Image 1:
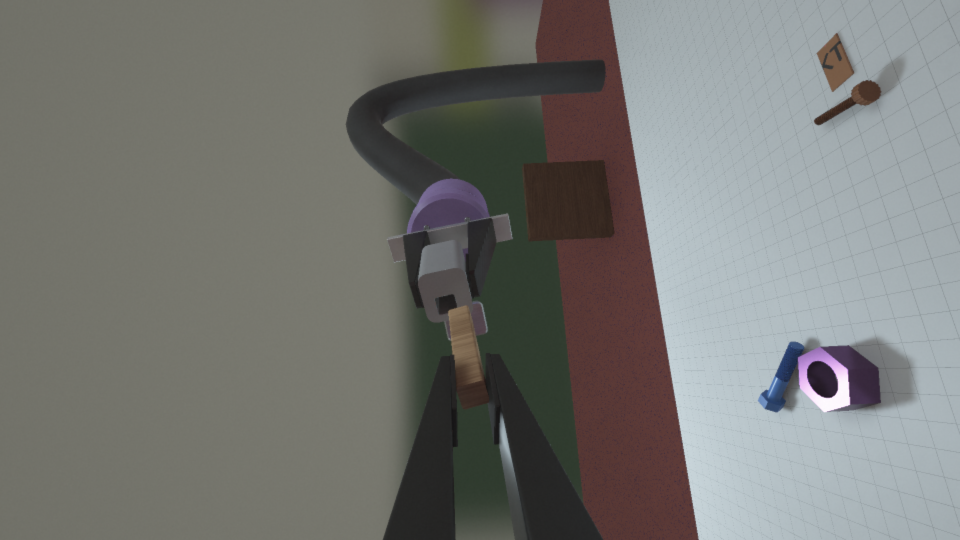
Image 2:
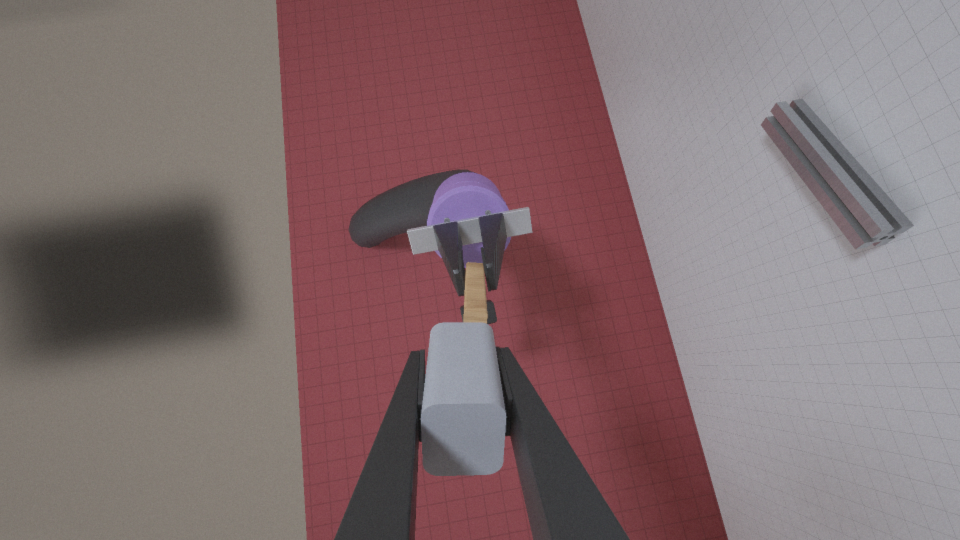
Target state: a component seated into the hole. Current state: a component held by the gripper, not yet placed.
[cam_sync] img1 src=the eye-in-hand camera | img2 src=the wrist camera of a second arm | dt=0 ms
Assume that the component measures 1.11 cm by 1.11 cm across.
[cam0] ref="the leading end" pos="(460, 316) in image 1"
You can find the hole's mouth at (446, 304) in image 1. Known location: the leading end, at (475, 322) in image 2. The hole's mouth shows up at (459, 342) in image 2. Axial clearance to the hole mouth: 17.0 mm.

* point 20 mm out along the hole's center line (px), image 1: (446, 322)
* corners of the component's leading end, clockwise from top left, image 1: (447, 310), (467, 304), (473, 322), (453, 328)
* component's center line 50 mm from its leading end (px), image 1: (469, 371)
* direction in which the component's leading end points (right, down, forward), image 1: [-0.12, -0.36, 0.93]
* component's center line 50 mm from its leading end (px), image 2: (474, 280)
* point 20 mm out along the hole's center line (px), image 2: (459, 319)
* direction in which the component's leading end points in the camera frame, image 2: [0.02, 0.38, -0.93]
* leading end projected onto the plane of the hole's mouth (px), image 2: (476, 342)
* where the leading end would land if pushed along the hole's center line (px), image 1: (459, 302)
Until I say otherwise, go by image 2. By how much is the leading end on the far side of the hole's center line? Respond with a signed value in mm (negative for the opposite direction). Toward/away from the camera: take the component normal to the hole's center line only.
0.4
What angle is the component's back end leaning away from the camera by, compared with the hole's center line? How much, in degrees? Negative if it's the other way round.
1.2
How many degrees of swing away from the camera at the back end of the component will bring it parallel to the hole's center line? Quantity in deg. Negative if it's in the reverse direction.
-1.2
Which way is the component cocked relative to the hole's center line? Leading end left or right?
left
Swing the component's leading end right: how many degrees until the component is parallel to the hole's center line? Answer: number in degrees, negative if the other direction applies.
2.0
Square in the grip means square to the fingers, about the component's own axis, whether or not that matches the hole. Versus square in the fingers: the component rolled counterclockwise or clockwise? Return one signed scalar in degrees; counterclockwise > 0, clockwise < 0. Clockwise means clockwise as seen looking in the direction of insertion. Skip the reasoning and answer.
14.6
